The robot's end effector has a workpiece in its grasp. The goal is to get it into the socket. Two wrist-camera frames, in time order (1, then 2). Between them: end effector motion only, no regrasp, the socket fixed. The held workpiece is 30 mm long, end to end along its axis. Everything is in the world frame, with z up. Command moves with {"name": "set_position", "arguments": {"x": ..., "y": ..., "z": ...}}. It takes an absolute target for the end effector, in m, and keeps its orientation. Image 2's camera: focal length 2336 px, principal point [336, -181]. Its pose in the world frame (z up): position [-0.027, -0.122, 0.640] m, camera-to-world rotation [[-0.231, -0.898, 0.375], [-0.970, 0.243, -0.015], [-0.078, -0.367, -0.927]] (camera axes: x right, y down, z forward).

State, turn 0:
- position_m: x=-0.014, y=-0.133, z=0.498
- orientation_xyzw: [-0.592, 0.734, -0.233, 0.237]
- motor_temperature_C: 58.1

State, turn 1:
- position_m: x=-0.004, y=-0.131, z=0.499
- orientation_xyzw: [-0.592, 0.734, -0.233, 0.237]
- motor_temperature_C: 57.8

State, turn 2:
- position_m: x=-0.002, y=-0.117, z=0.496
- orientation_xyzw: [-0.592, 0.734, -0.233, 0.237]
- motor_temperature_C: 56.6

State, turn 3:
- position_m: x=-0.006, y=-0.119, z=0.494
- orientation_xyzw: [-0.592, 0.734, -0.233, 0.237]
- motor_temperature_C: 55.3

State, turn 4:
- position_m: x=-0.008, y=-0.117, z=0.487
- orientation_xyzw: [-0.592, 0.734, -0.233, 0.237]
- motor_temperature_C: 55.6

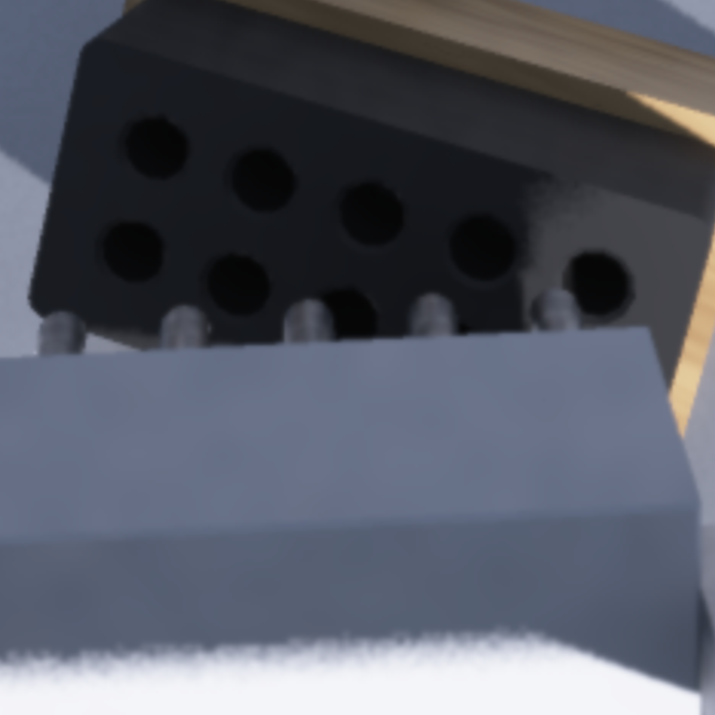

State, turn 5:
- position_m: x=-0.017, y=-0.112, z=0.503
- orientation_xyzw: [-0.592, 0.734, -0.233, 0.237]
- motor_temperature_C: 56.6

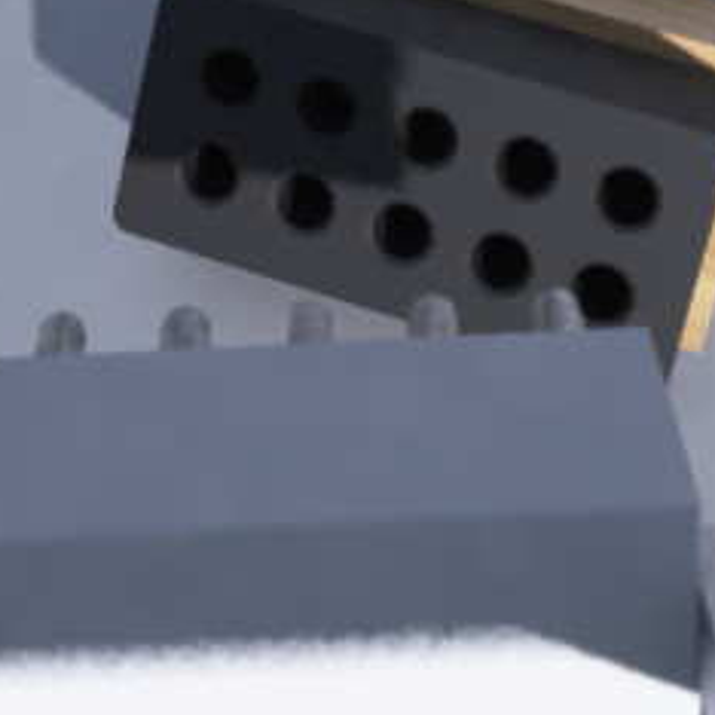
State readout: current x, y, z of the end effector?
x=-0.017, y=-0.112, z=0.503
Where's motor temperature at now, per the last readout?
56.6 C
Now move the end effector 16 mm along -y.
{"name": "set_position", "arguments": {"x": -0.017, "y": -0.128, "z": 0.503}}
